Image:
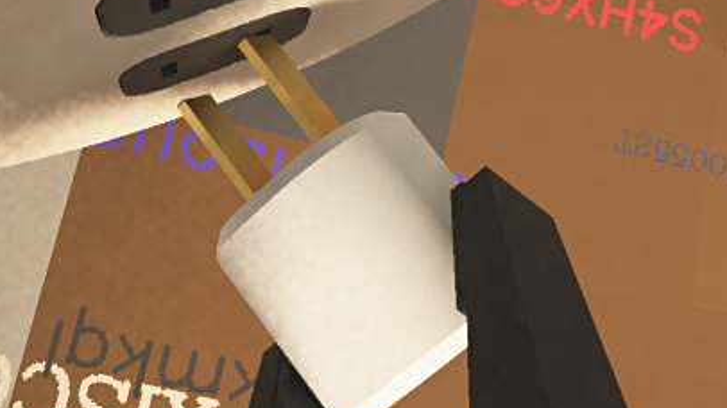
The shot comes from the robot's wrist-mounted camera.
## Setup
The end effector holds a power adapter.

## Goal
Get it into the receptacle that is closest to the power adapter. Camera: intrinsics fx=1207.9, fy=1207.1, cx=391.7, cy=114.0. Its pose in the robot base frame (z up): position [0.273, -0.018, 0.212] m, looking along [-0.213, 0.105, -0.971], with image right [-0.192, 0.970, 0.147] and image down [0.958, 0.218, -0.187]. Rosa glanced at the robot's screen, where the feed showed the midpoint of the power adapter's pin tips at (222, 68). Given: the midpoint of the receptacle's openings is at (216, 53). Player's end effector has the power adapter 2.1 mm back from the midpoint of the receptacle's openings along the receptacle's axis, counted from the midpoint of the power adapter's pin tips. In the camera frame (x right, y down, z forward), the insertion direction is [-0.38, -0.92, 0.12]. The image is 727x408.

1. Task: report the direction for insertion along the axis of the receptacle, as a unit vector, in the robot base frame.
[-0.83, -0.55, 0.00]
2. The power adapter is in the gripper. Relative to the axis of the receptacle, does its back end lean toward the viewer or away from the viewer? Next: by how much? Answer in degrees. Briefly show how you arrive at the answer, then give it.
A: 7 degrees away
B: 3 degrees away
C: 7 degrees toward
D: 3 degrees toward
If it were straight, the power adapter would be seen about 78° from end-on
It's seen about 75° from end-on
Its back end leans 78 - 75 = 3° toward the viewer, so its tip points away from the viewer
So: D
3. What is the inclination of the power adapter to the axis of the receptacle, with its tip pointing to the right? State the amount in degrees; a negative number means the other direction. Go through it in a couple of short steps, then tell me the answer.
Tip at (222, 68)
30 mm back along its center line: (362, 252)
If it were straight, that would be at (307, 284)
The difference has a component of 62.5 px to the right
At about 7.94 px/mm, that's 62.5 / 7.94 = 7.9 mm
Its back end leans asin(7.9 / 30) = 15° that way, so its tip points to the left
So: -15
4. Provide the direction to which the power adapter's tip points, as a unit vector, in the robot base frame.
[-0.66, -0.74, -0.09]
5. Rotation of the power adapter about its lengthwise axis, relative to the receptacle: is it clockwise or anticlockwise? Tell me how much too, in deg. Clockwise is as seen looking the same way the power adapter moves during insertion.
Anticlockwise, 39 degrees
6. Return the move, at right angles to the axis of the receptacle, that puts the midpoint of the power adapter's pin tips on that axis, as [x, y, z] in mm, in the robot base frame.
[0.0, 0.0, 0.2]
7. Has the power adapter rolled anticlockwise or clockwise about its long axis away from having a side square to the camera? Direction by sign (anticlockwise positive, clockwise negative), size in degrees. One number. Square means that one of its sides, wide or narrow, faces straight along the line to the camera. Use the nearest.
+30
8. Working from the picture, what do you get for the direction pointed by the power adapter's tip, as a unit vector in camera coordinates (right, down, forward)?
[-0.61, -0.78, 0.15]
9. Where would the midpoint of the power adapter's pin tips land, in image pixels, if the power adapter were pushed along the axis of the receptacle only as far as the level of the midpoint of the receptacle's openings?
(216, 53)
